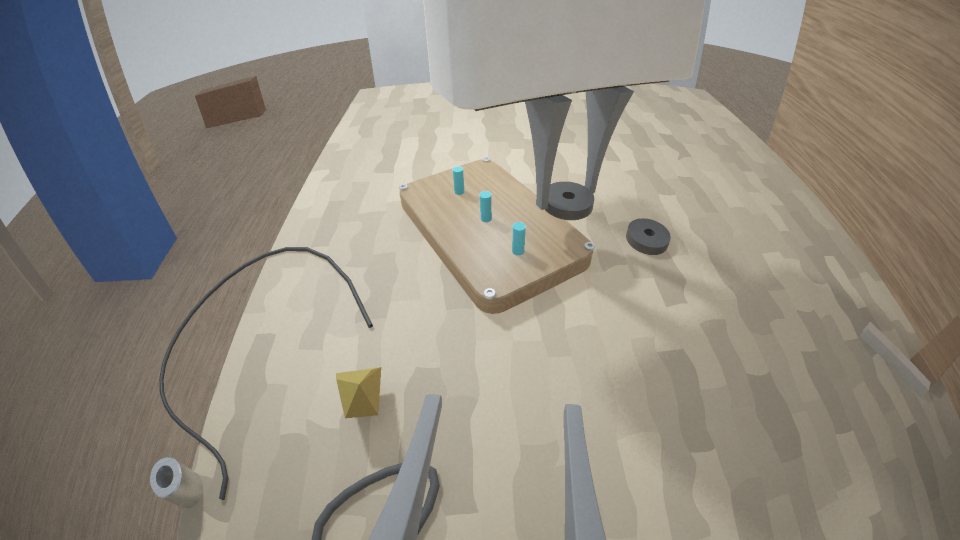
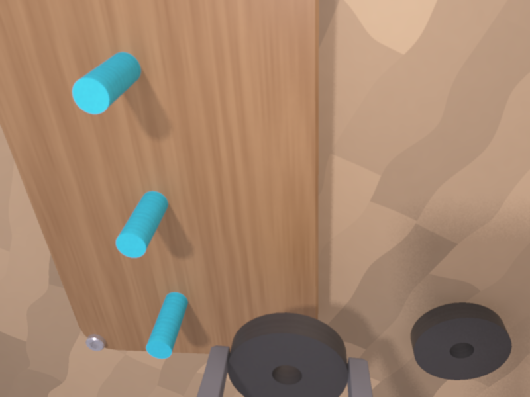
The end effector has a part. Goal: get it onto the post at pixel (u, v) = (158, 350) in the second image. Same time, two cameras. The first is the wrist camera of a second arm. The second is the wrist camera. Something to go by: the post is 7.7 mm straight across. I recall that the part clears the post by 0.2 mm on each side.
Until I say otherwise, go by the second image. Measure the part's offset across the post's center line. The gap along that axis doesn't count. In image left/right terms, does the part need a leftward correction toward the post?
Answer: Yes
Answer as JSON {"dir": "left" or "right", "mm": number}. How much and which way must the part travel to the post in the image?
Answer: {"dir": "left", "mm": 36.6}
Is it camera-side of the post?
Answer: Yes.
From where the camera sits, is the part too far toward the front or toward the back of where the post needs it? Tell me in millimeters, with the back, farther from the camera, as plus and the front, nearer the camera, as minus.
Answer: -10.7 mm
